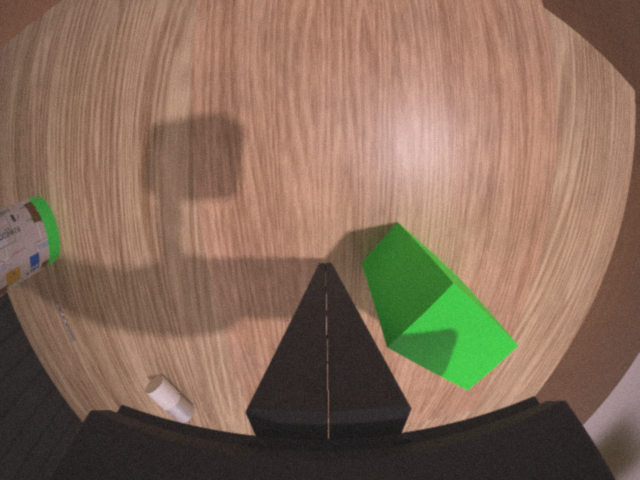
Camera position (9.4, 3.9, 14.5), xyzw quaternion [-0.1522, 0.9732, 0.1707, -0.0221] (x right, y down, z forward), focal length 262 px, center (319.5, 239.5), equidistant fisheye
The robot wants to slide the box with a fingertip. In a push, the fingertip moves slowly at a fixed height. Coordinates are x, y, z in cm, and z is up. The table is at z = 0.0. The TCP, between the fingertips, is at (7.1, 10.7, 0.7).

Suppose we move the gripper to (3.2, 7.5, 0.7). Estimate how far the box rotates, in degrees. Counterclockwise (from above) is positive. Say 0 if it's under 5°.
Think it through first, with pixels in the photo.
The push goes from (325, 275) to (405, 246).
In the photo, it goes mostly right.
The center of mass is at (434, 301). Projected to the push's height, it's at (416, 275).
The push's line passes above the center of mass.
Pushing right, above the center of mass, turns it clockwise.
Answer: -39

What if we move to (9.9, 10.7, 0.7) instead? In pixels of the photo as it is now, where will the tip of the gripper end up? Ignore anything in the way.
(278, 261)
